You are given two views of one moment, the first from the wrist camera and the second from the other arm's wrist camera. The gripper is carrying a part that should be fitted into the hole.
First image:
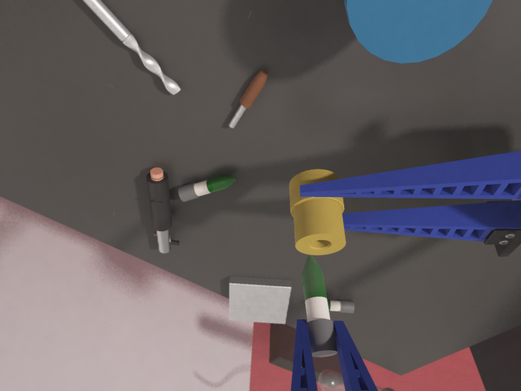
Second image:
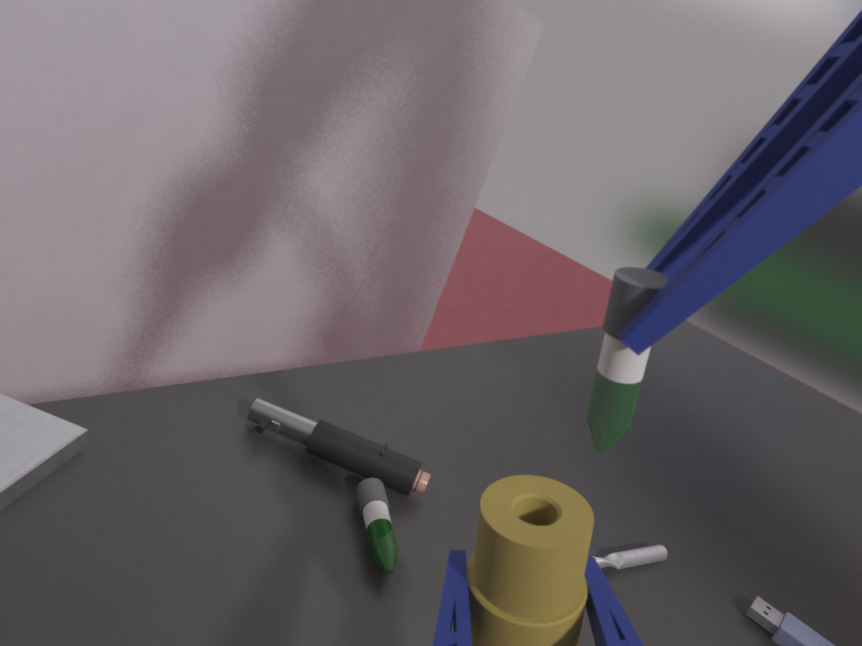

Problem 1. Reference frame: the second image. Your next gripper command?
Swing the part's rear end 3° to the left and 3° further from the camera, pivoting on its tip. Shift the part 12 mm to the left and 10 mm nearer to the camera. Then guide it straight in.
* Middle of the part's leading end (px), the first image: (309, 256)
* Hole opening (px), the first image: (320, 244)
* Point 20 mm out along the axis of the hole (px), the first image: (324, 283)
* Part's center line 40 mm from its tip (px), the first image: (322, 348)
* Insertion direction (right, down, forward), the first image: [-0.01, -0.84, 0.54]
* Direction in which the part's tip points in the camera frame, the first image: [-0.06, -0.82, 0.57]
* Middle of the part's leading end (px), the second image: (600, 451)
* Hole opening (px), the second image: (536, 508)
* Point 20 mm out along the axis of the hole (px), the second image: (547, 431)
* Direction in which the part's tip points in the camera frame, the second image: [-0.09, 0.90, 0.44]
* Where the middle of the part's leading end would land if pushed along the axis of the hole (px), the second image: (592, 495)
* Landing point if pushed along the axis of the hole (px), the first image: (308, 233)

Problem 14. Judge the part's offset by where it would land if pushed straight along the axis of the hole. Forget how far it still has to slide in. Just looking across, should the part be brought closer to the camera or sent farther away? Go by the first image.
farther away
